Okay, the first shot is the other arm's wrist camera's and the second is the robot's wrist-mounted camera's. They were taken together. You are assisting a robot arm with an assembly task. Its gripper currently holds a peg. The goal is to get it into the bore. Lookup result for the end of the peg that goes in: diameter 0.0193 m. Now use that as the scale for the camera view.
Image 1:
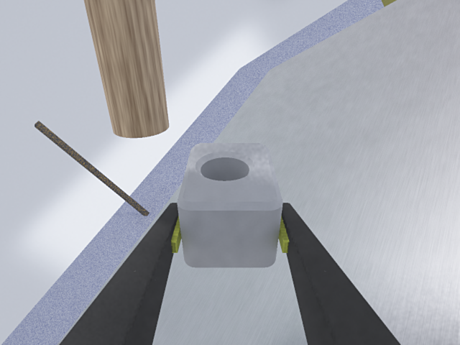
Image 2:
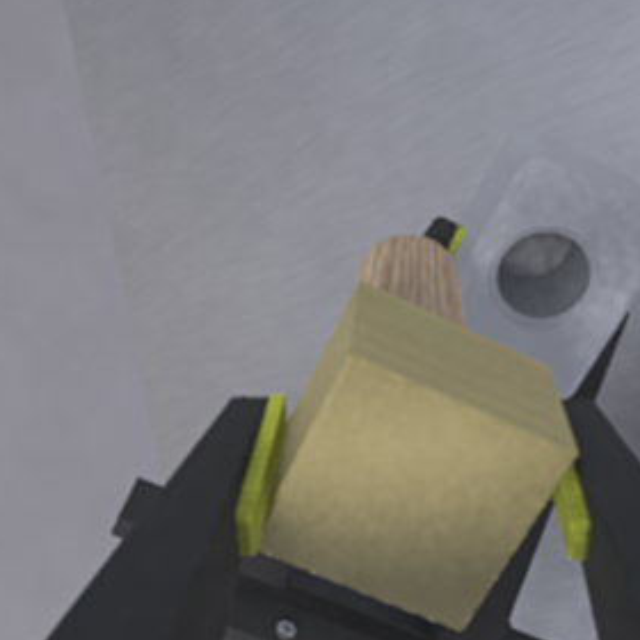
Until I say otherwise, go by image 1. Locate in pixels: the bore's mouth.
x=224, y=164
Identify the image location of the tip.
x=141, y=127
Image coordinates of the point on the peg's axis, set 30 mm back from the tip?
x=126, y=33
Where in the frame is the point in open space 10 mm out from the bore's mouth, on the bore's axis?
x=224, y=142
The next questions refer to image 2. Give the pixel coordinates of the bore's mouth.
x=544, y=279
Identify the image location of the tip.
x=407, y=282
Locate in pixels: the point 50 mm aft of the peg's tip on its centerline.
x=408, y=411
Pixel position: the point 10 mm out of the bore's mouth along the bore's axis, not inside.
x=551, y=298
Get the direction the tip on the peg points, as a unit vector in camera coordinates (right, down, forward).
[0.02, -0.38, 0.93]
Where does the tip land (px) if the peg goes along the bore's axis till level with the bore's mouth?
x=408, y=247
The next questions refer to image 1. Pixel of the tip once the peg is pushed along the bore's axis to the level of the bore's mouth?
x=149, y=173
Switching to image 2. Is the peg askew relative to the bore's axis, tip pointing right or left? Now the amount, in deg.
Left, 1°
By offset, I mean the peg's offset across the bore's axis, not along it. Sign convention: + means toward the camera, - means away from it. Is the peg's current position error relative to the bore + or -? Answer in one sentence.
The error is +.
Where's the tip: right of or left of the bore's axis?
Left
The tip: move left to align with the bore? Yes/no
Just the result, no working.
No
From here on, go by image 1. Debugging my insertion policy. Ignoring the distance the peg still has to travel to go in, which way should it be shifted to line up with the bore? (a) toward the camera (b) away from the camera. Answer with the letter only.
b
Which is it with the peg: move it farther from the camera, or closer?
Move it farther from the camera, 1.4 mm.
